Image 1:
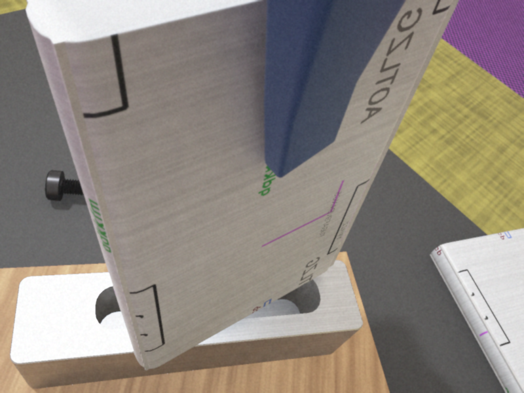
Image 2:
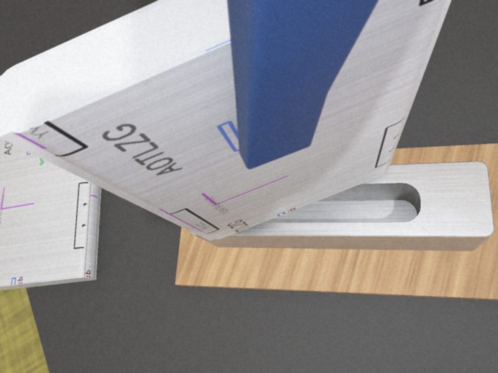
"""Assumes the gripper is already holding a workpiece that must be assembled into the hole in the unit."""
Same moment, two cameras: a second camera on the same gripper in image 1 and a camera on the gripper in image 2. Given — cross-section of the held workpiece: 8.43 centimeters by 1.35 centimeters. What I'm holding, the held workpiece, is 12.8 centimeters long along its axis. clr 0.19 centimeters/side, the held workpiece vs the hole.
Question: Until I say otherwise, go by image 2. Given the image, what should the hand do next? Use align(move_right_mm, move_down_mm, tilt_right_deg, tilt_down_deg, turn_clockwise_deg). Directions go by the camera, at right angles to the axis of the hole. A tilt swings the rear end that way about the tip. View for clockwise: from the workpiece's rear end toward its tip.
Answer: align(8.4, 3.8, -6, -3, 23)
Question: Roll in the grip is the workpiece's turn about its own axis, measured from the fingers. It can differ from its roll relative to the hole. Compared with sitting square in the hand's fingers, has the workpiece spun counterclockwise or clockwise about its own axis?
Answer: clockwise
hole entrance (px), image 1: (214, 299)
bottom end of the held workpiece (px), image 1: (239, 301)
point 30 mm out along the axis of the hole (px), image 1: (227, 264)
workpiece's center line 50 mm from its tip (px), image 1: (252, 228)
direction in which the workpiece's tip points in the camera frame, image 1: [-0.11, 0.61, 0.78]
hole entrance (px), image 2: (314, 203)
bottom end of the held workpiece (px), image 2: (293, 194)
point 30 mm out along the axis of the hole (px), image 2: (301, 183)
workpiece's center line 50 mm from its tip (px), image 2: (278, 159)
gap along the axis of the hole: 4.4 mm
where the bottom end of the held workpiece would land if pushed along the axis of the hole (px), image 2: (295, 197)
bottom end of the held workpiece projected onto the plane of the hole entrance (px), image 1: (237, 305)
